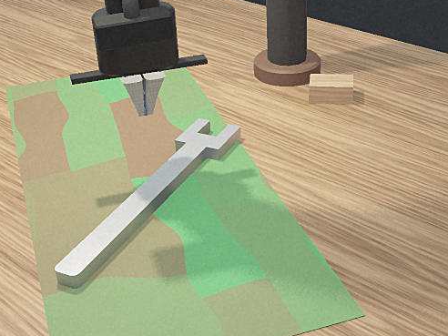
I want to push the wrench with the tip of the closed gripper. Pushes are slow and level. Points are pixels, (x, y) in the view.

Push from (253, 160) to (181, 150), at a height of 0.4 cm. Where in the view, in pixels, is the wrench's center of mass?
(161, 185)

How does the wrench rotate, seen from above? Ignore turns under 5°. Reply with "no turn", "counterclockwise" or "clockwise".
counterclockwise
